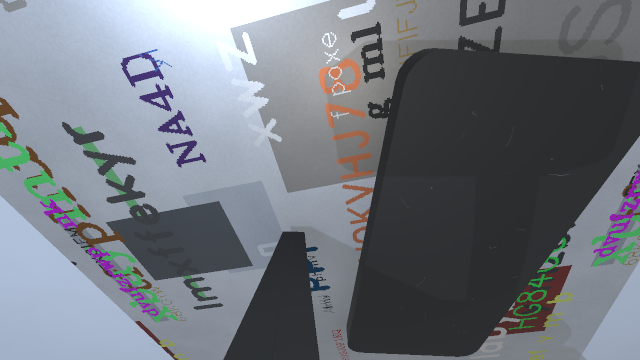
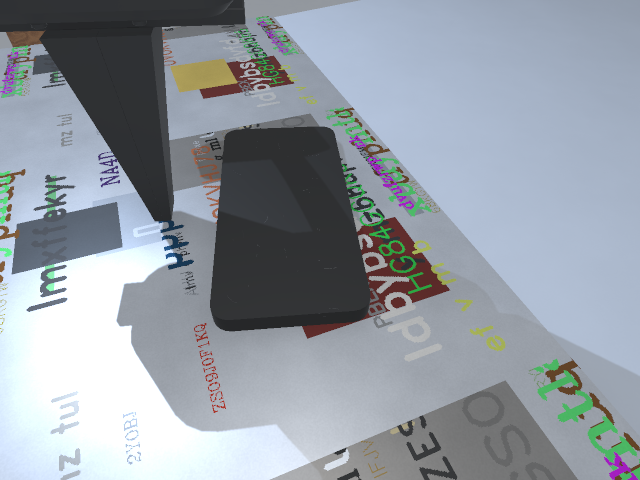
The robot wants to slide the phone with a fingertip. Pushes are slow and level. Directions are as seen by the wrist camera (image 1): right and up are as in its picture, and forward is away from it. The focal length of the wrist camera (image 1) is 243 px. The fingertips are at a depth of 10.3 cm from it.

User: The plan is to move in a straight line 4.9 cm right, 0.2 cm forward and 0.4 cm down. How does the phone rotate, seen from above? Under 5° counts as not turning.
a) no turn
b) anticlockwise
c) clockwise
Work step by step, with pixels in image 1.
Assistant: The push goes from (294, 243) to (409, 252).
In image 1, it goes mostly right.
The center of mass is at (449, 253).
The push's line passes through the center of mass.
Pushing right, through the center of mass, slides it with almost no turn.
Answer: a

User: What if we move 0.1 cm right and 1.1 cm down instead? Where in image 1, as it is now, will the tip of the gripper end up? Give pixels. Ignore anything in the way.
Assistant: (297, 269)

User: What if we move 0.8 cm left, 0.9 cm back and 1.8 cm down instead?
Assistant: (270, 295)

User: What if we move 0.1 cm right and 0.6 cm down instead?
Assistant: (296, 257)
